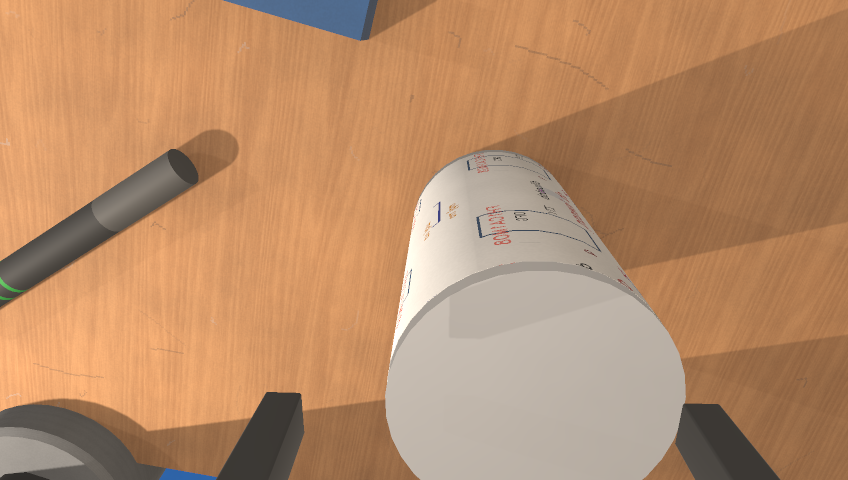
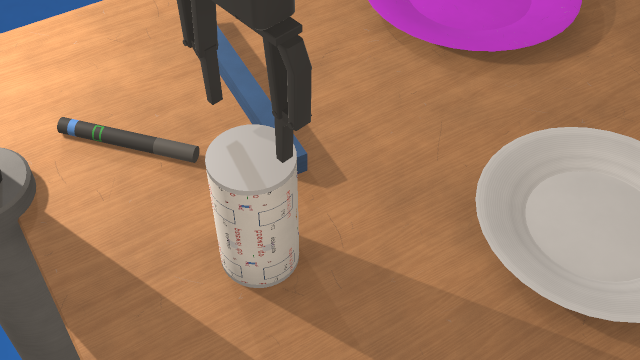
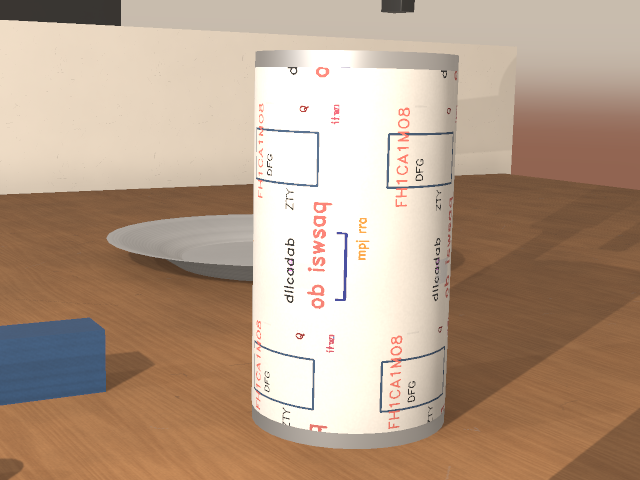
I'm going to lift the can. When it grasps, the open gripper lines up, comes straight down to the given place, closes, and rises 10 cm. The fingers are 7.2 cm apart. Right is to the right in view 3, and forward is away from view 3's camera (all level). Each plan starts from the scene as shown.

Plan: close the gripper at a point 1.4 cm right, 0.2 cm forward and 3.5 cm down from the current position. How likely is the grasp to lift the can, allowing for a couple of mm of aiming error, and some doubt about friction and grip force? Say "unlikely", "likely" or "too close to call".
likely

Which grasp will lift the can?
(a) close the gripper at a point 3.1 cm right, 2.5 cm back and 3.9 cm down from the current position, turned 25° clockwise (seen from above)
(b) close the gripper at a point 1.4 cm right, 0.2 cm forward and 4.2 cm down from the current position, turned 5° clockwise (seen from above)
(b)

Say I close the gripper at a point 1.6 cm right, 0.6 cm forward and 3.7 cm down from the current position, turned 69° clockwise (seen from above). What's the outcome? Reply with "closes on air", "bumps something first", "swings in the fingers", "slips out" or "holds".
holds

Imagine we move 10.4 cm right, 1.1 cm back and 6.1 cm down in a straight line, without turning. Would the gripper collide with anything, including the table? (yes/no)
yes

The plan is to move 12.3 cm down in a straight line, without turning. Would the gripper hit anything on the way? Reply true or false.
true

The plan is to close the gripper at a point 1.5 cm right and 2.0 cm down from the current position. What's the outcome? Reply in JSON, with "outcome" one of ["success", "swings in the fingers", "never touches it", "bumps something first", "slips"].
{"outcome": "success"}

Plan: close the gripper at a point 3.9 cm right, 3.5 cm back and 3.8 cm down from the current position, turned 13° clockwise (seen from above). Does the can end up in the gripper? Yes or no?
No

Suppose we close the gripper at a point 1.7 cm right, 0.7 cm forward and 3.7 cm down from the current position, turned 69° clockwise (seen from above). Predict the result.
It's held firmly, and lifts cleanly.

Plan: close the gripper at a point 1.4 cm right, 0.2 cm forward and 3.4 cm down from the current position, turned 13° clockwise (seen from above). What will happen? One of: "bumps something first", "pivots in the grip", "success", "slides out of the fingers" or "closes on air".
success
